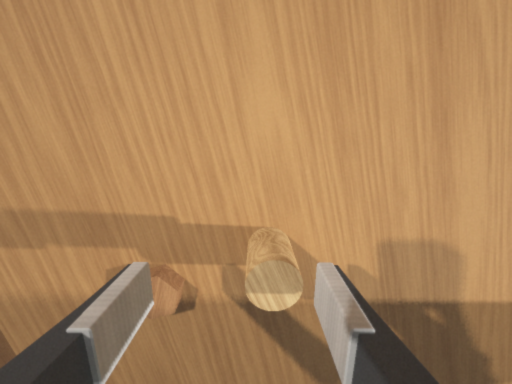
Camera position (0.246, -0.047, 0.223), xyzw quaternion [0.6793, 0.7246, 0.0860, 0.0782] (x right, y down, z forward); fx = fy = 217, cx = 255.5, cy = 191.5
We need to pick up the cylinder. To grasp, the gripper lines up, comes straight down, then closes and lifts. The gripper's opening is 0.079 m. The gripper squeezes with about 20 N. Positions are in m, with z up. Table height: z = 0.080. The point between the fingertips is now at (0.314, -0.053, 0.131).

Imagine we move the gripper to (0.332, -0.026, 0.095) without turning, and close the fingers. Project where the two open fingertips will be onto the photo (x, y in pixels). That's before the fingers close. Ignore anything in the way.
(219, 274) and (337, 274)

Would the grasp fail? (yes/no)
no
